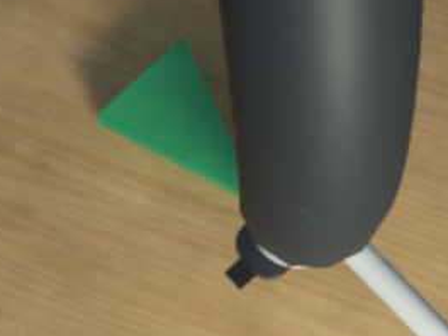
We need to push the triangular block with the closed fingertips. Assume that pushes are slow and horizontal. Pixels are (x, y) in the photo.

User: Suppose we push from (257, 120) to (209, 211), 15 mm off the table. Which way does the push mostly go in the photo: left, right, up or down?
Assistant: down

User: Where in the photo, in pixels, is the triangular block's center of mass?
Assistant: (180, 121)

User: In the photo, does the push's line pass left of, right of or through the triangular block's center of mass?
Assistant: Right of it

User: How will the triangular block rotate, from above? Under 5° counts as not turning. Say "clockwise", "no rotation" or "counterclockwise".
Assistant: clockwise
